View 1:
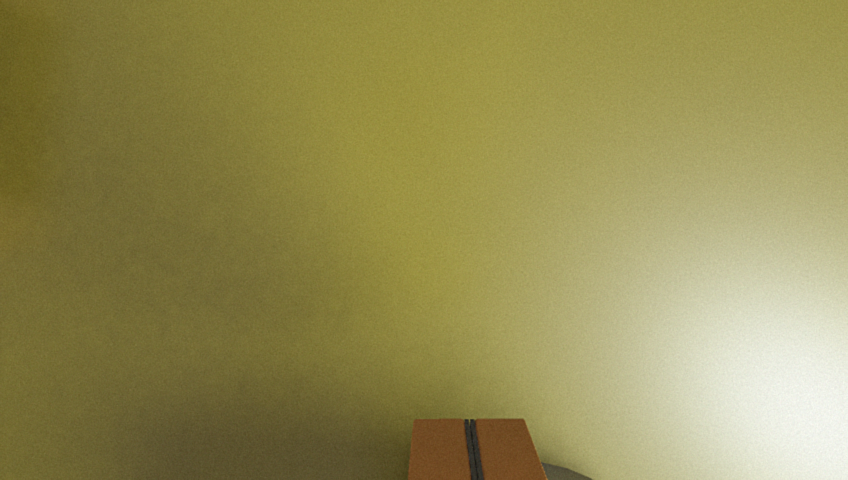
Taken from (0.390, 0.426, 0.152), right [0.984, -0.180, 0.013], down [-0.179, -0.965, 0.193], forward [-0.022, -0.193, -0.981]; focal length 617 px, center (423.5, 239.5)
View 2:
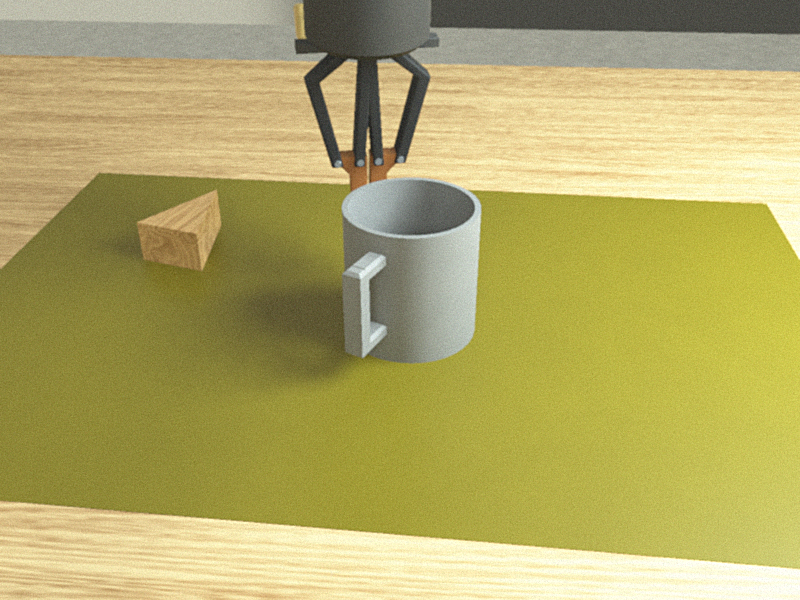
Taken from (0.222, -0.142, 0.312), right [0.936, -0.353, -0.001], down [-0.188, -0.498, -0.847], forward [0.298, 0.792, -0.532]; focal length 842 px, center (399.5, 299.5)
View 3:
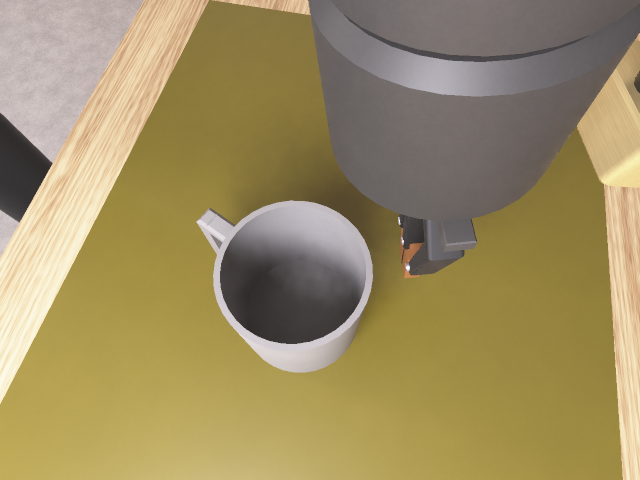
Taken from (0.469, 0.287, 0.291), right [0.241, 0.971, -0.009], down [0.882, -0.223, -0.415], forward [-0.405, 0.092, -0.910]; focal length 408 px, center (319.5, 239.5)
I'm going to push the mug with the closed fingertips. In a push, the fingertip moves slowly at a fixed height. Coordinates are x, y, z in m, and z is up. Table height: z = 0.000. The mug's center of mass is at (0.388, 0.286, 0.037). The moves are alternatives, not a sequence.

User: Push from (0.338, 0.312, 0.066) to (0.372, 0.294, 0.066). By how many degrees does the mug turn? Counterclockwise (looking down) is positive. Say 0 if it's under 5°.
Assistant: 0

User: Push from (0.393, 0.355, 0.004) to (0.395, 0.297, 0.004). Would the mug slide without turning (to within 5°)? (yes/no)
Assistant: no

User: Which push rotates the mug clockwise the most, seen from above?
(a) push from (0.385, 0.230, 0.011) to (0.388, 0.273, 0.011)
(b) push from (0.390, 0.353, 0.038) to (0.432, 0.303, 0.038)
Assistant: (b)
